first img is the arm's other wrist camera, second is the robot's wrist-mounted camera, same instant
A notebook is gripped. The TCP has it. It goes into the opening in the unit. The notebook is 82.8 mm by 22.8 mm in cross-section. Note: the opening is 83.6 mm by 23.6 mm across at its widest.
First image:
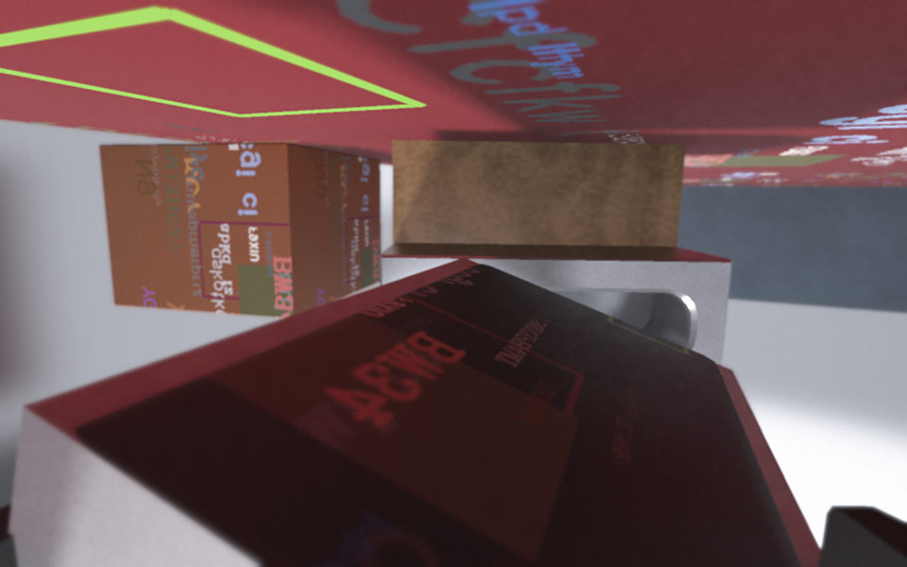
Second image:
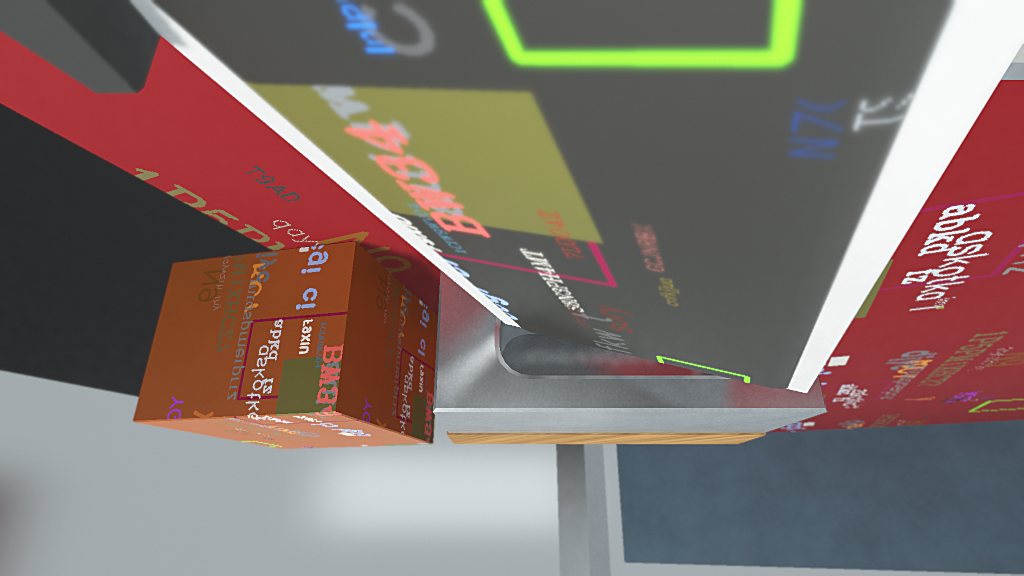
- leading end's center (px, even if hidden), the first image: (576, 341)
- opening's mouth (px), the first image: (565, 327)
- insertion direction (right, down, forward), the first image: [0.00, -0.17, 0.99]
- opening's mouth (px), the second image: (637, 335)
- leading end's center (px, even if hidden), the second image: (649, 319)
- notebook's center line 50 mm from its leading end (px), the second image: (617, 241)
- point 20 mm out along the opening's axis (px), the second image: (653, 313)
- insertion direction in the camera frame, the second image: [0.00, 0.38, 0.92]
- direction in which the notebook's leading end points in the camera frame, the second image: [0.35, 0.35, 0.87]
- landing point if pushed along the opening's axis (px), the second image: (637, 336)
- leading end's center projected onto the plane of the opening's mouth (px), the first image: (565, 328)
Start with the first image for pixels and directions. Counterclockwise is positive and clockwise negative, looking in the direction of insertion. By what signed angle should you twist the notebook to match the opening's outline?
+19°
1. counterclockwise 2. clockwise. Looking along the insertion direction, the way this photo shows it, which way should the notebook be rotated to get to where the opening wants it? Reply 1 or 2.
1
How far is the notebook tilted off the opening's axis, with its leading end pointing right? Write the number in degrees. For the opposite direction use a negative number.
20
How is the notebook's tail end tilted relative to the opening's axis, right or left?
left
